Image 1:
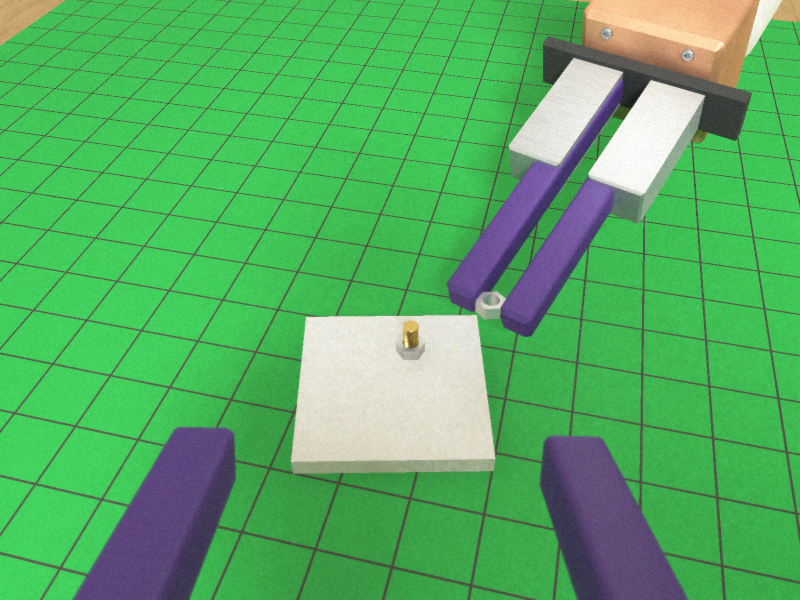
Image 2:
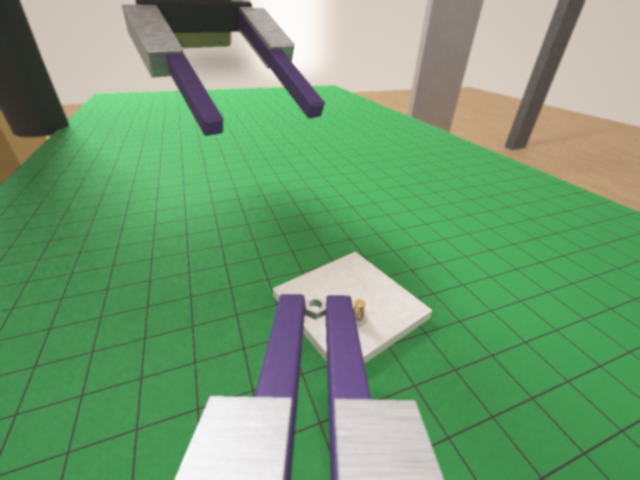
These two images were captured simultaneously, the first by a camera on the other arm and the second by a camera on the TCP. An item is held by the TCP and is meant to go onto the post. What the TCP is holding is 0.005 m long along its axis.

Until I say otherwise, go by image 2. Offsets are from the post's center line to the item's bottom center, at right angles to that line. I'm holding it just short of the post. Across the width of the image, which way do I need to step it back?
To the right.

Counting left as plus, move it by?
-23 mm

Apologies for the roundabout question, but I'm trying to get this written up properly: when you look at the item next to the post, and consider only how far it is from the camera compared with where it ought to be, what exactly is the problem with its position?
It's too close to the camera

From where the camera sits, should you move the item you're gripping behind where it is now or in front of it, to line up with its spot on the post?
Behind

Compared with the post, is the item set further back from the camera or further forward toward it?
Further forward

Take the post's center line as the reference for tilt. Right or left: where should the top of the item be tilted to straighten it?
left

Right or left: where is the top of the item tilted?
right

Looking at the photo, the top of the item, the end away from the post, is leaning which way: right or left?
right
